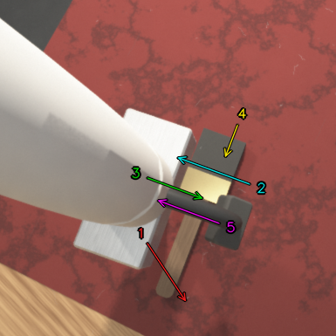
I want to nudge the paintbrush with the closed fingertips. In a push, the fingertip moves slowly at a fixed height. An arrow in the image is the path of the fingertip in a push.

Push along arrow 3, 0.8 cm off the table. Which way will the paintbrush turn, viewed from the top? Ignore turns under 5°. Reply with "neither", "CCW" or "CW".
neither
